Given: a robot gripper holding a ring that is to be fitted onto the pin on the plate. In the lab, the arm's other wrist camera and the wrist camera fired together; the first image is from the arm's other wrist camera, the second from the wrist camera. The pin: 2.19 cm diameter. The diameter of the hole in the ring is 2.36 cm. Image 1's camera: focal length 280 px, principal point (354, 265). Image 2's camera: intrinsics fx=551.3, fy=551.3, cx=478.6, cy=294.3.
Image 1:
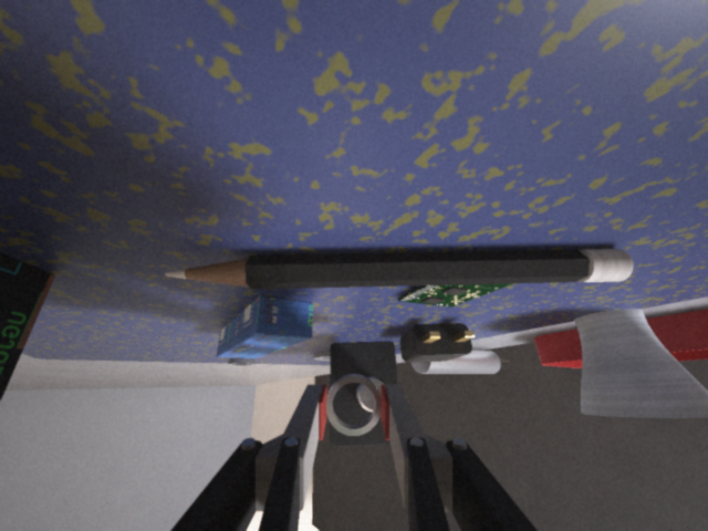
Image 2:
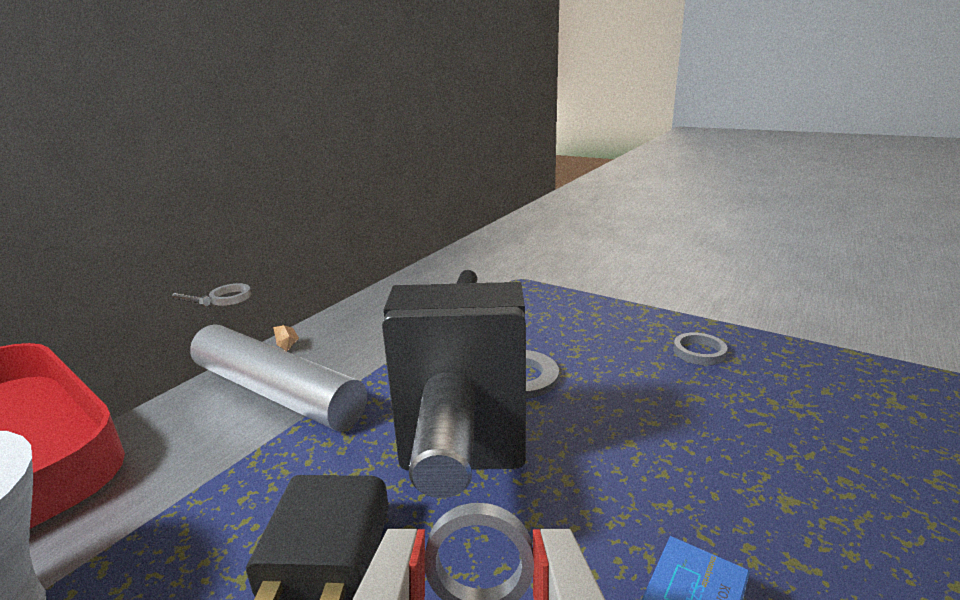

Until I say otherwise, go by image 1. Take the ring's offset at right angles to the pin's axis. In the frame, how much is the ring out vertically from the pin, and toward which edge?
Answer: 4.0 mm, toward the bottom edge
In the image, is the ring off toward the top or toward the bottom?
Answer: Bottom
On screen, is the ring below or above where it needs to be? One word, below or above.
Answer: below
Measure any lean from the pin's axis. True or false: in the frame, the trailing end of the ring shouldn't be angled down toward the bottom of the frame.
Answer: True
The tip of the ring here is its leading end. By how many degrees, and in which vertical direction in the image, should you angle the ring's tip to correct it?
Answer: 15° down
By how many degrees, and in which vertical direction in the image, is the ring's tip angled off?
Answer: 15° up
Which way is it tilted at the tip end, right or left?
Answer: left
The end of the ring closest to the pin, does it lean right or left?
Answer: It leans left.
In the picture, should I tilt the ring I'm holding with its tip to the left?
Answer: No
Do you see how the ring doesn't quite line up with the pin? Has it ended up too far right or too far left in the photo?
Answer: It's ended up too far left.
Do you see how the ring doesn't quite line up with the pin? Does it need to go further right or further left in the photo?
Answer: It needs to go further right.
